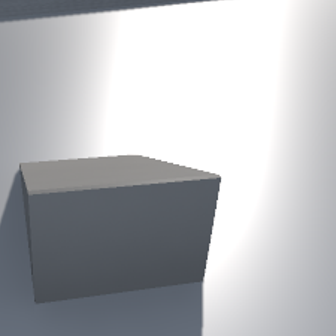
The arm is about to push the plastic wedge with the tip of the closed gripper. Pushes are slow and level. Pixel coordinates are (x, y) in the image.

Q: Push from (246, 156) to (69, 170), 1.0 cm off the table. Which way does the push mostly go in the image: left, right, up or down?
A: left

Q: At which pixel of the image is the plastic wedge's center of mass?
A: (104, 204)

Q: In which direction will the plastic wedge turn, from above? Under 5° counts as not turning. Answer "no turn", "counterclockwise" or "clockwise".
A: counterclockwise
